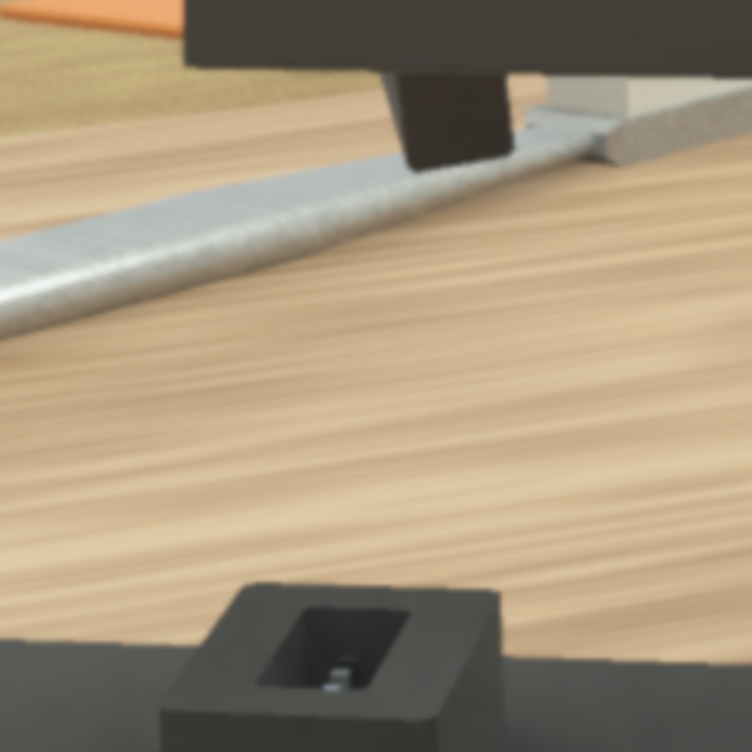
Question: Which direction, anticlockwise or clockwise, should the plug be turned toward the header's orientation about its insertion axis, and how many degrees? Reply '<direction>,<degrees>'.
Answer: clockwise,16.8
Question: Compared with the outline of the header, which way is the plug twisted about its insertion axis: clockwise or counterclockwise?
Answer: It's twisted counterclockwise.
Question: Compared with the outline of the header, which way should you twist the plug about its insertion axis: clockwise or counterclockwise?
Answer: Twist it clockwise.
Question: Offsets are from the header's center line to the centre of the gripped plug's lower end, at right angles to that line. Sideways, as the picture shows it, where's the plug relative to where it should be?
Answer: Too far right
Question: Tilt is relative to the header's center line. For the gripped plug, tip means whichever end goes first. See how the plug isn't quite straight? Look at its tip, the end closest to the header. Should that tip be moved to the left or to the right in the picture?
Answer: Left
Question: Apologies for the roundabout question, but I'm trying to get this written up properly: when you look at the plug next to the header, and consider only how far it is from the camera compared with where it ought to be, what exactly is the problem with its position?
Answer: It's too close to the camera
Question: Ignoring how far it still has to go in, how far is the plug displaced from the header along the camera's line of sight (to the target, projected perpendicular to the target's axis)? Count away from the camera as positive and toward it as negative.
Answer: -1.1 mm
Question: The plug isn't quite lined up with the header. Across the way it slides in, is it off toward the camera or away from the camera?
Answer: toward
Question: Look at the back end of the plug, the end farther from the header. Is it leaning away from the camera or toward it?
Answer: Toward it
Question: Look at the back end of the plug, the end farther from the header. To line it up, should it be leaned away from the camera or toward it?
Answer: Away
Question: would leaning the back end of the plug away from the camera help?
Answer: yes
